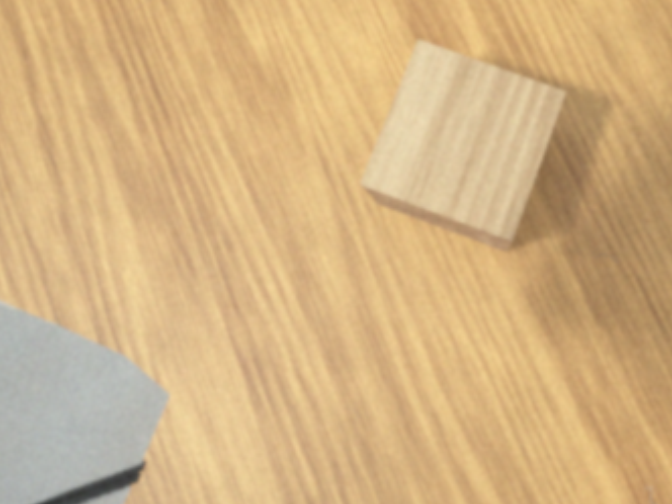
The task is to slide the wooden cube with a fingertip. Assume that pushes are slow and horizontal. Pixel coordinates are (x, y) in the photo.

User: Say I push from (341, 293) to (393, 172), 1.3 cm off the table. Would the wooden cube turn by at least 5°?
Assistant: Yes
